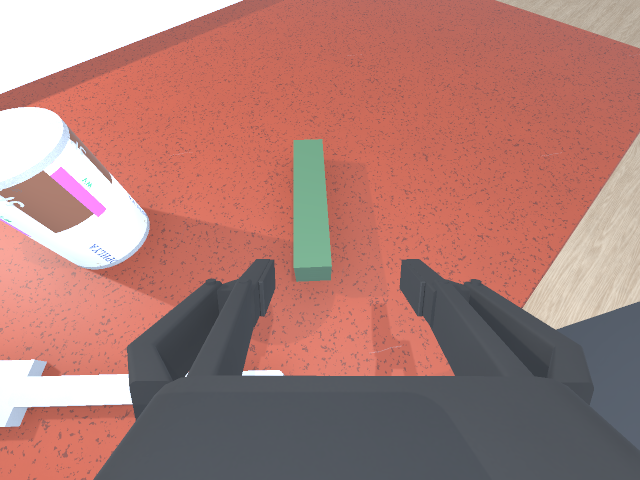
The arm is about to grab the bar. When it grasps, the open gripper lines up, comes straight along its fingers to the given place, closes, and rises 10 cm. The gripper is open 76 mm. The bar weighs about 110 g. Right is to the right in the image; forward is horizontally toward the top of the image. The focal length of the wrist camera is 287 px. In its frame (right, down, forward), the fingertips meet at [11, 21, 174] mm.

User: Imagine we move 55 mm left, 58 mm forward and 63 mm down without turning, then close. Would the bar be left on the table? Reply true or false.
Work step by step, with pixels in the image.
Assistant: Open fingertips: [228, 242] and [313, 242]
Their height above the table: 12 mm
Way in: a finger hits the bar at [325, 264].
Answer: true

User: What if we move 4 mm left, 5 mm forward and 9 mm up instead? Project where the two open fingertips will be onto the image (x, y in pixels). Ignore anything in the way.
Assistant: [266, 259] and [395, 260]

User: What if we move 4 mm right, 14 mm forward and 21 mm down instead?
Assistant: [287, 267] and [396, 267]
